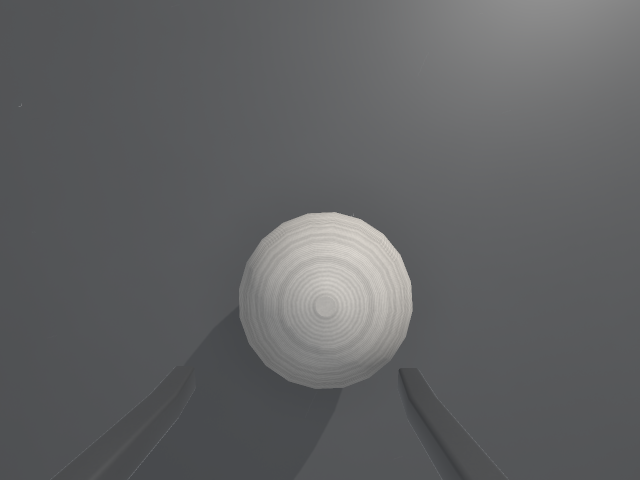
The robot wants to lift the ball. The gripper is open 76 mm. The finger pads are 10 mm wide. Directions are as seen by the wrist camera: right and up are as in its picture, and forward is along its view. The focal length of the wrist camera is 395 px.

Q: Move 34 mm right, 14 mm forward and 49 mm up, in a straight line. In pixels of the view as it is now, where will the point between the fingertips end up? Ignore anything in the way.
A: (381, 248)

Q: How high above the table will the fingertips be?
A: 42 mm

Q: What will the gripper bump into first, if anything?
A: The ball
